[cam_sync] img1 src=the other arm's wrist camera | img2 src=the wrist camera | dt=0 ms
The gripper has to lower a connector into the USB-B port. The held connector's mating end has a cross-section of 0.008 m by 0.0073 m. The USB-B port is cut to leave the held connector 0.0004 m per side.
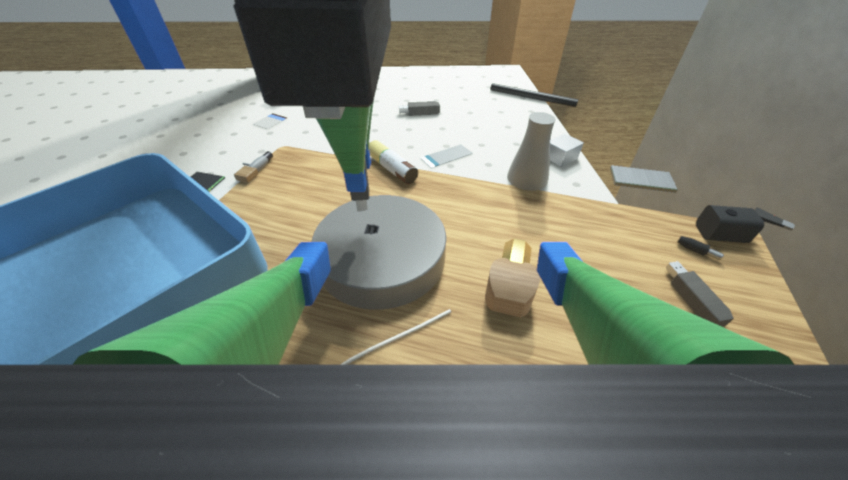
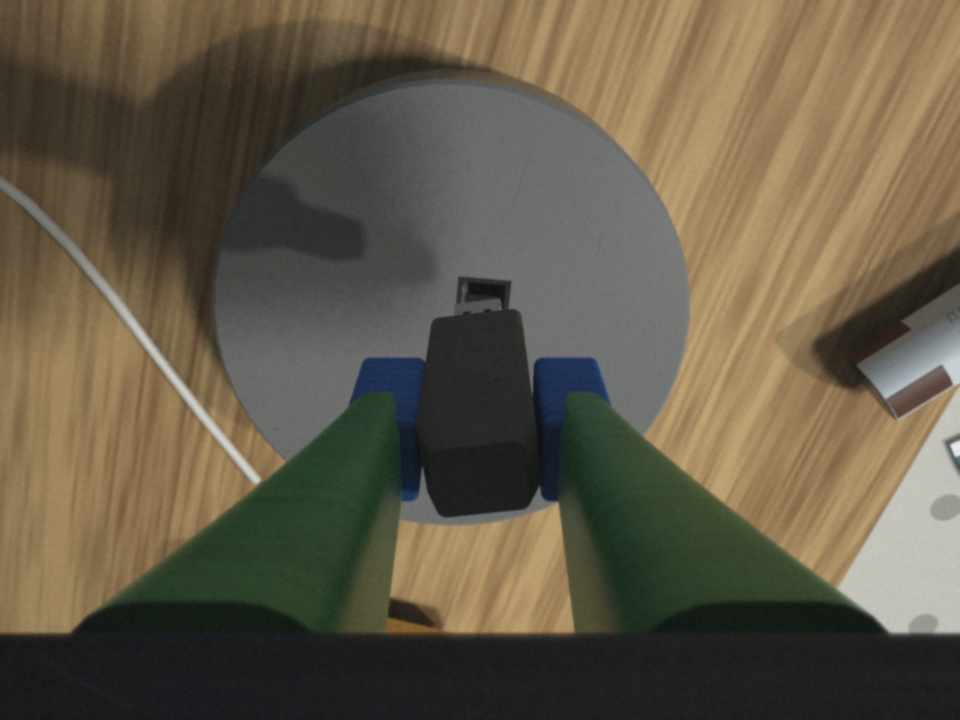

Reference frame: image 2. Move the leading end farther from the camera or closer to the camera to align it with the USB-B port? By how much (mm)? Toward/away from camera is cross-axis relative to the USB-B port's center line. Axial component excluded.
4.4 mm farther
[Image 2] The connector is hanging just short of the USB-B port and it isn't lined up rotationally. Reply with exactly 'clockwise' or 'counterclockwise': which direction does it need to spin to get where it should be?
clockwise
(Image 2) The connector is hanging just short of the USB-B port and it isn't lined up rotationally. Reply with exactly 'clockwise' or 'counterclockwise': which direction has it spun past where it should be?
counterclockwise
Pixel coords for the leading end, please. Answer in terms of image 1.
[362, 207]
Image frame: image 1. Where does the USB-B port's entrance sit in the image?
[372, 229]
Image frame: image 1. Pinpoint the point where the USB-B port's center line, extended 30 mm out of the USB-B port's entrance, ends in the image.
[367, 197]
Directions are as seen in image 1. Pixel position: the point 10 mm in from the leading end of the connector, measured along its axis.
[360, 196]
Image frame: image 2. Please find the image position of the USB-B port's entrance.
[482, 302]
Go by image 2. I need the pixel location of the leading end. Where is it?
[479, 320]
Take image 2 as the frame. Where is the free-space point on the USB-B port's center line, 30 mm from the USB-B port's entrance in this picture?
[483, 362]
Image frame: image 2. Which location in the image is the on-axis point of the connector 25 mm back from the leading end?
[479, 380]
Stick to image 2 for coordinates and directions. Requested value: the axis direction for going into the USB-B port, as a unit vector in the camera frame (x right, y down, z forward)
[0.00, -0.41, 0.91]
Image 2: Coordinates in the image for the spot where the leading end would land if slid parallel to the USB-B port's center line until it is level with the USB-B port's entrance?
[479, 281]
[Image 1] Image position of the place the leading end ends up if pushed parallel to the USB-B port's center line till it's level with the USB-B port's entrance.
[366, 229]
